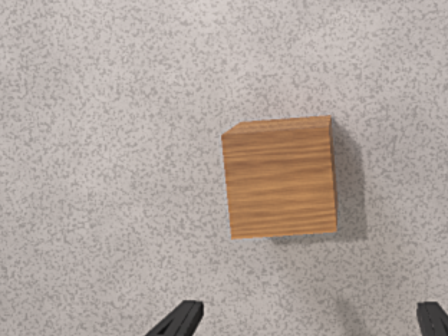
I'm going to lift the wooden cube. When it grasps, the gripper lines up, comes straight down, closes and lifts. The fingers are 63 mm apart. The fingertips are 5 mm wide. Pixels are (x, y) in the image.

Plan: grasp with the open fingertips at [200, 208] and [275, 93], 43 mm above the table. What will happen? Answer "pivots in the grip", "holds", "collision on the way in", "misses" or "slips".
slips
